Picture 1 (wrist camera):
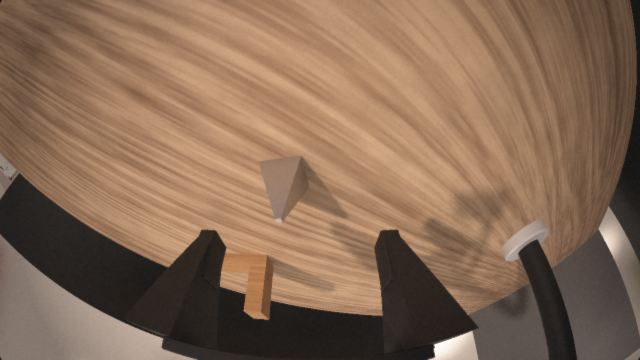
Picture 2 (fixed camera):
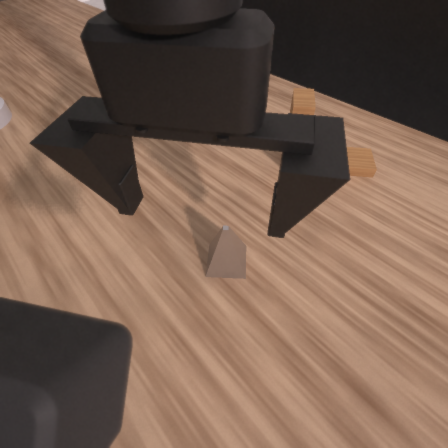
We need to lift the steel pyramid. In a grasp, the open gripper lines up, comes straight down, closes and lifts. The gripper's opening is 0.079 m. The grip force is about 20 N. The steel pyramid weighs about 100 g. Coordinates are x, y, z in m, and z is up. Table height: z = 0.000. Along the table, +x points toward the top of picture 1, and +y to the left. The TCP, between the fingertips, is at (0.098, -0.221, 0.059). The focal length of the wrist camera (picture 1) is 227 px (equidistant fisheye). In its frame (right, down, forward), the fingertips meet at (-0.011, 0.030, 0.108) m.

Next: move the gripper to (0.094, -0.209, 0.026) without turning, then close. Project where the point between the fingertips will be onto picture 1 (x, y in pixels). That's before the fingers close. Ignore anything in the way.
(280, 197)

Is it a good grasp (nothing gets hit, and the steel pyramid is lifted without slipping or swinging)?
Yes.
